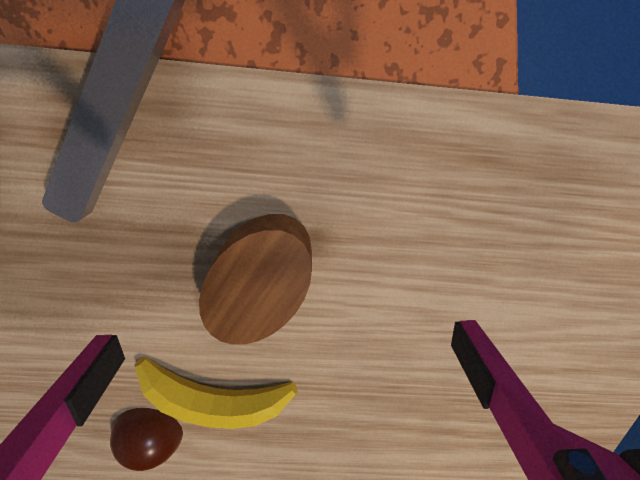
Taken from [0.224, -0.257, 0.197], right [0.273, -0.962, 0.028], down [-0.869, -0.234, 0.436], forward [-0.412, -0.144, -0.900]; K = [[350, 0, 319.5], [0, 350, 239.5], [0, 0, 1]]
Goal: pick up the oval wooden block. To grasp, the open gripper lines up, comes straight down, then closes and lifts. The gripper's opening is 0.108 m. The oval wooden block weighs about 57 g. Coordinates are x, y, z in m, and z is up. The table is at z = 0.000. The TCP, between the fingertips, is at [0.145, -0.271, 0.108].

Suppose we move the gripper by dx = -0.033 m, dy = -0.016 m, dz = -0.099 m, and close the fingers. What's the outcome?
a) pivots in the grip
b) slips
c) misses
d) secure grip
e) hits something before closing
e

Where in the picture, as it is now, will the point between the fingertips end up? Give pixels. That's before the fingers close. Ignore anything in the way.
[308, 275]

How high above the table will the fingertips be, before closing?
0.009 m
